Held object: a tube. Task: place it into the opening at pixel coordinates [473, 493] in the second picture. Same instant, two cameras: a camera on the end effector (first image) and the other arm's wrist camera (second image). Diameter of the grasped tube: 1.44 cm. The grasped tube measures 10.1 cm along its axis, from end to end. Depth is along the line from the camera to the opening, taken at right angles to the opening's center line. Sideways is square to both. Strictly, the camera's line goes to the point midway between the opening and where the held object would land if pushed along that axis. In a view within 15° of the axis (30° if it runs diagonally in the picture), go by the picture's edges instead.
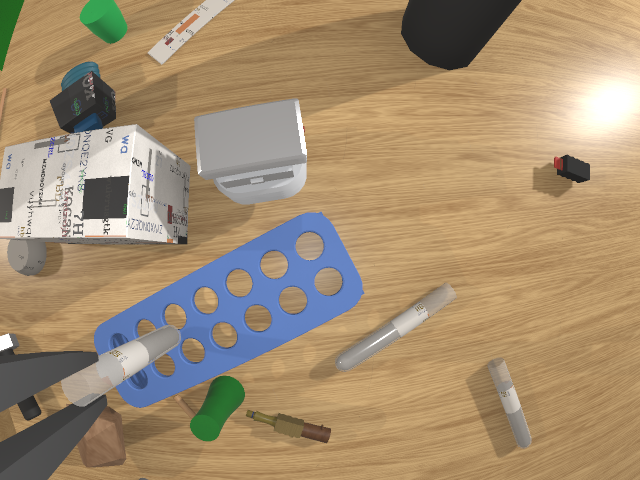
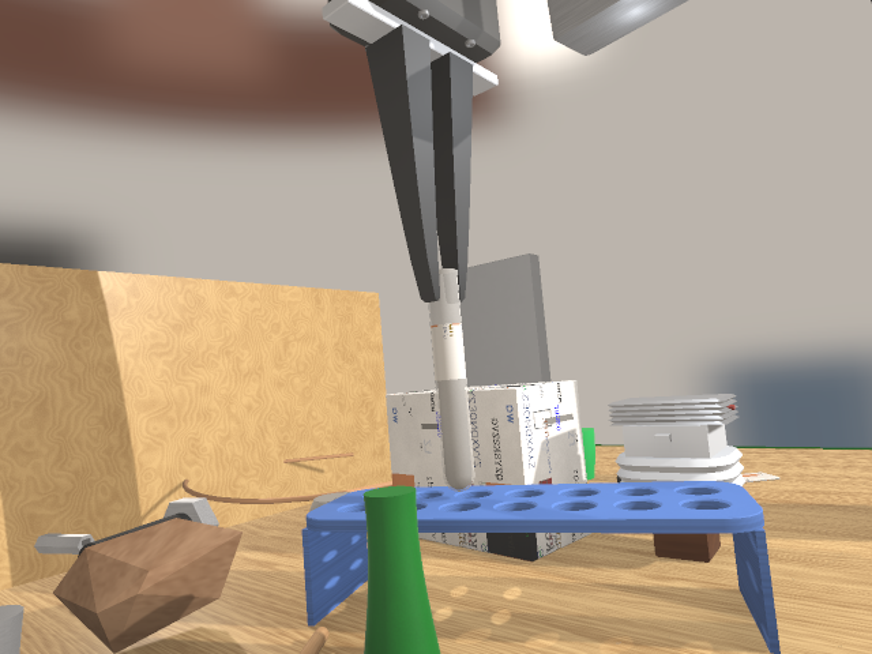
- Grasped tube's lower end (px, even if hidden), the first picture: [173, 334]
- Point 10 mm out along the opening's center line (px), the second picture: [471, 472]
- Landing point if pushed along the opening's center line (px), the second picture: [460, 498]
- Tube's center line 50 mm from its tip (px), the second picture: [450, 380]
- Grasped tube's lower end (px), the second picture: [460, 490]
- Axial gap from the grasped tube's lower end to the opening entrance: 3.4 mm
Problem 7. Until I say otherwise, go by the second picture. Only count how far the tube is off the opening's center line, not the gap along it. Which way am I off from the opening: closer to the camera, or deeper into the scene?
Closer to the camera.
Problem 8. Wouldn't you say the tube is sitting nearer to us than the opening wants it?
Yes
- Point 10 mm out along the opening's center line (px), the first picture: [167, 320]
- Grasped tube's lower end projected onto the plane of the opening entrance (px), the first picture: [175, 333]
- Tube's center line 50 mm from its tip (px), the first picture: [136, 354]
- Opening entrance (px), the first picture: [173, 317]
